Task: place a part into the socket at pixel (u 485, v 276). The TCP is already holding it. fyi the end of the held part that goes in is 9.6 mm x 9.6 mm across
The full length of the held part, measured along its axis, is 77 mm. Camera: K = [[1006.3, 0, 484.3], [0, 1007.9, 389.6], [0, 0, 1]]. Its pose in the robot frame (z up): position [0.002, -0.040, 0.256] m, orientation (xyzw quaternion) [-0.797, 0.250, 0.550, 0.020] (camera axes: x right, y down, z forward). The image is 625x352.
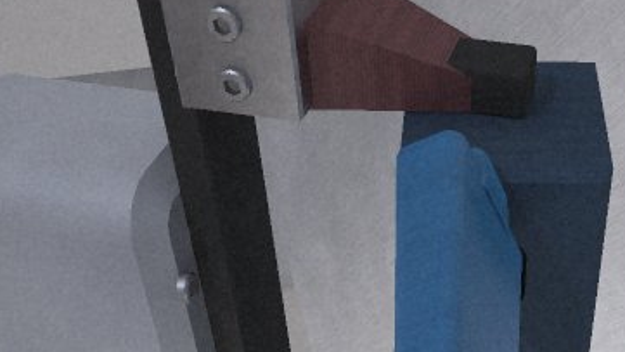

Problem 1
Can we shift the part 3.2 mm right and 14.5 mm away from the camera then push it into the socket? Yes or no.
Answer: No. Tilt the part's tail end 3° away from the camera, pivoting on its tip. Roll it 25° clockwise, as seen from its tail end. Then make that move, and slide it straight in.
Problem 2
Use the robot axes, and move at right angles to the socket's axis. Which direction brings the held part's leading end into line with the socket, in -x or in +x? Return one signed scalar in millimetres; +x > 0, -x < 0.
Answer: -12.4
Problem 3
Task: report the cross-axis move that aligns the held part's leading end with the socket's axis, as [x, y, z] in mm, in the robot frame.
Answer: [-12.4, -7.0, -4.2]
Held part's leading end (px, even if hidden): (461, 186)
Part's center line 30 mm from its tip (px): (458, 337)
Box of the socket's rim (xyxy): [445, 242, 527, 307]
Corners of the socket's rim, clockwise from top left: (445, 242), (527, 244), (523, 307), (445, 306)
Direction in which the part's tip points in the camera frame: [0.00, -0.67, 0.74]
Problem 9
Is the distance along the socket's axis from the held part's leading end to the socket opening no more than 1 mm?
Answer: Yes
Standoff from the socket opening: 0.4 mm
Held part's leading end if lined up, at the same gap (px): (485, 278)
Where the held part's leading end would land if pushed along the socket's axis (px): (461, 185)
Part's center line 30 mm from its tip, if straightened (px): (458, 348)
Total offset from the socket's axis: 14.9 mm
